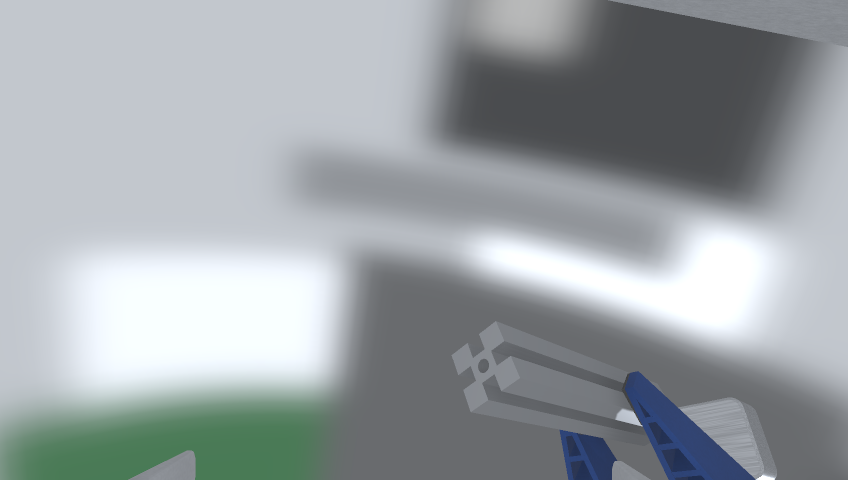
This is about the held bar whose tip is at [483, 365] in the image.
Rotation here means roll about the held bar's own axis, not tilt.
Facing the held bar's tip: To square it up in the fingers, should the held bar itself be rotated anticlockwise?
No
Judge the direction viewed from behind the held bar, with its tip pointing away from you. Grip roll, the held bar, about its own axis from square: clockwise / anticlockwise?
Clockwise
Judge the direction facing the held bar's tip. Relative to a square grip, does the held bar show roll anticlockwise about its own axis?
Yes
